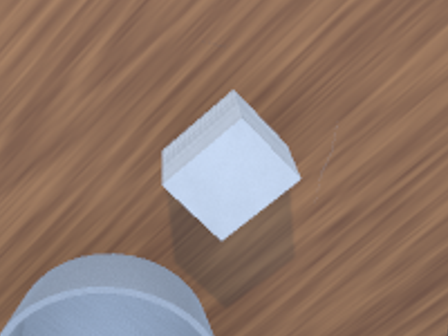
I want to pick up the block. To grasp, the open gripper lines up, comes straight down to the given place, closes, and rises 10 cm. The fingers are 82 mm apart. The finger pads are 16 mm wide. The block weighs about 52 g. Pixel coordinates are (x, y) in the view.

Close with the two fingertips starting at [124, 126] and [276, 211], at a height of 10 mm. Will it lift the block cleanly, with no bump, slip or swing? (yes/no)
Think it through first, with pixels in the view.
Way in: clear.
The fingers overlap it by 25 mm from their tips.
Width at the pads: 42 mm
Once gripped, the pads press on it about 5° from head-on.
Weight: about 52 g
Center of mass: [227, 164], 12 mm horizontally from the middle of where it's gripped
The pads can hold that.
Answer: yes
